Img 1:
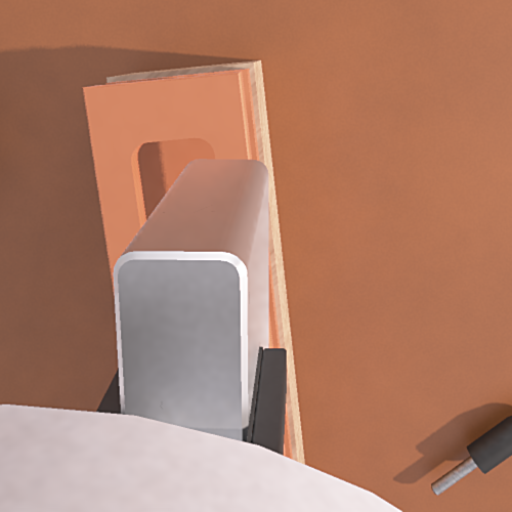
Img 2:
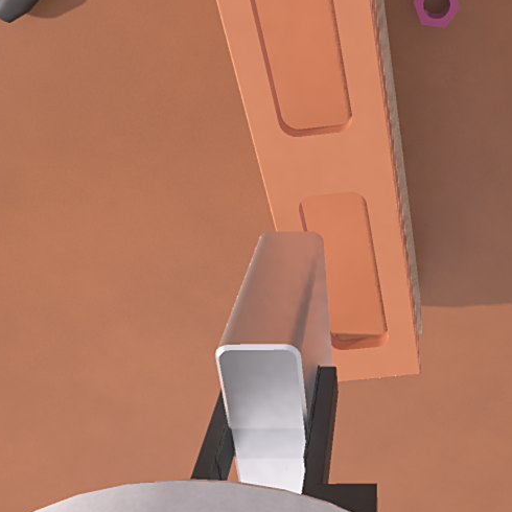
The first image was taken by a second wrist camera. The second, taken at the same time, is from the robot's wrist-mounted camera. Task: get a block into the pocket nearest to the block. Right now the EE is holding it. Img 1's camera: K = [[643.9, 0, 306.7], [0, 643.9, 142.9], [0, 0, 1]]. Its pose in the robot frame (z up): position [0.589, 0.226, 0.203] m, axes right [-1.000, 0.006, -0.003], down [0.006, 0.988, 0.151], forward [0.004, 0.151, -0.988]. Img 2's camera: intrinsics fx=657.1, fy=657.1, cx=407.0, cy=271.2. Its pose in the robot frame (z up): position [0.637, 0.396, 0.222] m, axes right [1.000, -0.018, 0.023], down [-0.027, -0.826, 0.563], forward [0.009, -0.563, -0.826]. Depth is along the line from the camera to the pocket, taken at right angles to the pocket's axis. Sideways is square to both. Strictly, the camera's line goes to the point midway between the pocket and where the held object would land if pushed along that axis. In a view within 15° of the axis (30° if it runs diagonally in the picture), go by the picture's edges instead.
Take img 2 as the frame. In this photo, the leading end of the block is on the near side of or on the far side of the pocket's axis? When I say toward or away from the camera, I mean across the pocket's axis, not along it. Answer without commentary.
Far side
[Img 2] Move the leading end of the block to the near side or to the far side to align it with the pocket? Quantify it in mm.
Near side, 3 mm
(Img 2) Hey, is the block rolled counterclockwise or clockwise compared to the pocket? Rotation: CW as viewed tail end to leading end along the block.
Clockwise
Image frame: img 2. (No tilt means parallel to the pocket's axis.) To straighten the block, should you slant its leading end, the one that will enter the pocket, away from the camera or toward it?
toward
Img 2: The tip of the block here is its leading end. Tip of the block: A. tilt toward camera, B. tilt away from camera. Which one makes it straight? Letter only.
A
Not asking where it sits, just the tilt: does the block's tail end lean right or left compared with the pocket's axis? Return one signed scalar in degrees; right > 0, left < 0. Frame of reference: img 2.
-1
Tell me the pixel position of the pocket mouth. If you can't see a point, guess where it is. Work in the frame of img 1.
[186, 259]
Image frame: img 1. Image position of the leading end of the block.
[228, 285]
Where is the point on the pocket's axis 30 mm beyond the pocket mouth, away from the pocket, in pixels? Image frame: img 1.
[158, 309]
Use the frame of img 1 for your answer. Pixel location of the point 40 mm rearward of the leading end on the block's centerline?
[198, 396]
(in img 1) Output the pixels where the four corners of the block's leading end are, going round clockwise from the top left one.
[188, 161], [265, 162], [265, 399], [195, 399]
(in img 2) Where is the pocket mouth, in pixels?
[346, 277]
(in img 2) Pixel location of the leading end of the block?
[299, 316]
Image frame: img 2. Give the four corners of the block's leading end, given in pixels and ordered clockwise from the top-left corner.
[261, 232], [320, 232], [332, 389], [281, 389]
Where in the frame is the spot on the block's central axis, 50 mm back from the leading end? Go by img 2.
[272, 442]
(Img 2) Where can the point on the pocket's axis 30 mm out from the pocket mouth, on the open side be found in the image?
[340, 339]
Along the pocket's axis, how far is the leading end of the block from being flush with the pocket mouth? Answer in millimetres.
19 mm
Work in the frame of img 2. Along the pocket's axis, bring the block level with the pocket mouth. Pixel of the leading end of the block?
[306, 279]
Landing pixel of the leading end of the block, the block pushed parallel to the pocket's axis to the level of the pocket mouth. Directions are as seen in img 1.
[238, 257]
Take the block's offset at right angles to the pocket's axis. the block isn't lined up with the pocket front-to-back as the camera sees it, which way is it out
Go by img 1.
forward, toward the camera
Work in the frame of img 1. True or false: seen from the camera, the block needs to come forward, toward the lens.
False
